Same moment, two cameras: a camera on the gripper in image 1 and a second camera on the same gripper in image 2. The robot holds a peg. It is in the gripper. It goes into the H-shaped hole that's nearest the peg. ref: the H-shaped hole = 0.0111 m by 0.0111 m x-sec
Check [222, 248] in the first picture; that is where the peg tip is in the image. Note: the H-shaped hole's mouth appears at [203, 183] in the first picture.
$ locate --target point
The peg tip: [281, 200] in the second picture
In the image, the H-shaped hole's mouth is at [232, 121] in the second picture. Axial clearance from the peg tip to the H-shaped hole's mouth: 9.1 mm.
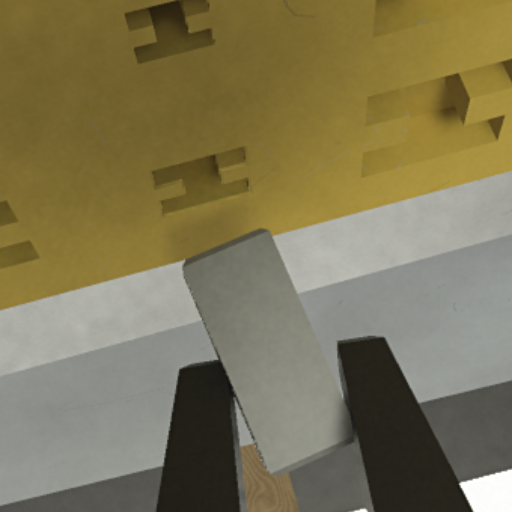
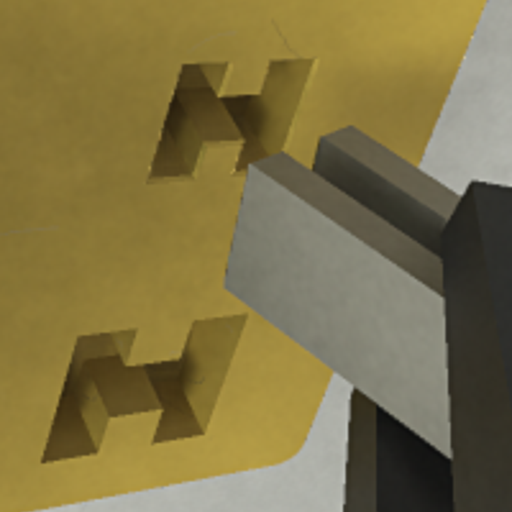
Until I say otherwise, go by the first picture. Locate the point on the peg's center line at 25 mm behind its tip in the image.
[308, 447]

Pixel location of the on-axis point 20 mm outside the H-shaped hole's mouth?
[246, 332]

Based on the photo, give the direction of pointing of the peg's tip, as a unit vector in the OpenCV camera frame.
[-0.40, -0.91, 0.10]

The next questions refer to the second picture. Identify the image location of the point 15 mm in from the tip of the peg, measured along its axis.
[434, 307]

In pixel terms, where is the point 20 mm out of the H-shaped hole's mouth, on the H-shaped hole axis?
[343, 306]

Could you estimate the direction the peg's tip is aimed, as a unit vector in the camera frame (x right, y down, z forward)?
[-0.74, -0.45, 0.50]

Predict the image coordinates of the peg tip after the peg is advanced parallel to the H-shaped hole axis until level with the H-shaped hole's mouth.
[233, 121]

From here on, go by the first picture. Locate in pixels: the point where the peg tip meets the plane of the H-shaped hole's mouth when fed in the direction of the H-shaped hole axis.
[203, 183]

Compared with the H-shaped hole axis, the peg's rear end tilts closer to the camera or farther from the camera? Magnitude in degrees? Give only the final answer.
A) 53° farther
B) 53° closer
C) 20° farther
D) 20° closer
C

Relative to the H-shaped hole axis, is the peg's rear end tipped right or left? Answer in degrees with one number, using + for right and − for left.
7

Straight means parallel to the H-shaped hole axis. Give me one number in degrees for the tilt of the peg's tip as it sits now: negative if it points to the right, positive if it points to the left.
+7°

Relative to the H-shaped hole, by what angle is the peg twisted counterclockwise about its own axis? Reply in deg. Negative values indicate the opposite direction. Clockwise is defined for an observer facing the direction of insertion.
0

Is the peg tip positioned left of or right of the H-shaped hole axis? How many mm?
0.0 mm
